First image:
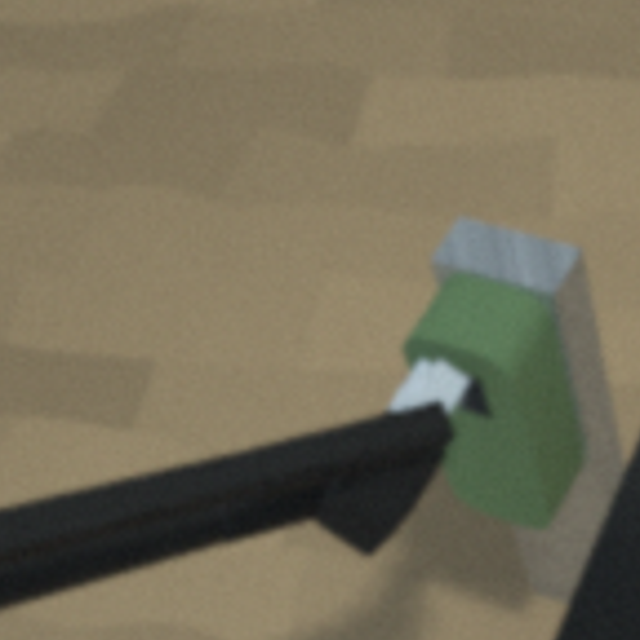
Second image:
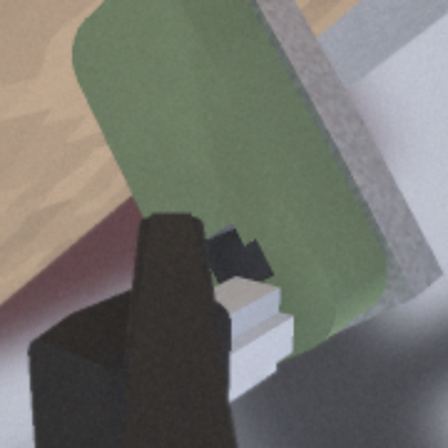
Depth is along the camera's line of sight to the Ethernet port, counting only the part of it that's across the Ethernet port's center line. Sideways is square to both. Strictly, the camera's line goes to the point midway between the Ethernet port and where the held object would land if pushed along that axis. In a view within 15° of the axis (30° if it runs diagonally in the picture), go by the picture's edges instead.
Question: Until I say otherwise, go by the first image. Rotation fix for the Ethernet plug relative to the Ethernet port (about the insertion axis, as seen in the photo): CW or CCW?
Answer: CCW
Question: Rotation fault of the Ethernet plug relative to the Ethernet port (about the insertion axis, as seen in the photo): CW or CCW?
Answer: CW
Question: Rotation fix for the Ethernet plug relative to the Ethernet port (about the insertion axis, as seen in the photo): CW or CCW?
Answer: CCW
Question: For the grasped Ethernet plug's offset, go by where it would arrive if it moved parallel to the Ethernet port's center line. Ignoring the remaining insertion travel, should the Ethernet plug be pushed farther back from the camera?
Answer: Yes.
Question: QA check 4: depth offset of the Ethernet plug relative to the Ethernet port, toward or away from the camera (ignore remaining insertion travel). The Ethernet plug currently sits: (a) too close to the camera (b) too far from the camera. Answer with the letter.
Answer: a
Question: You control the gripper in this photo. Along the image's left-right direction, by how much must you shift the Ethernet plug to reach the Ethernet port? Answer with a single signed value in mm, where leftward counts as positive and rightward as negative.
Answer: -5.4 mm
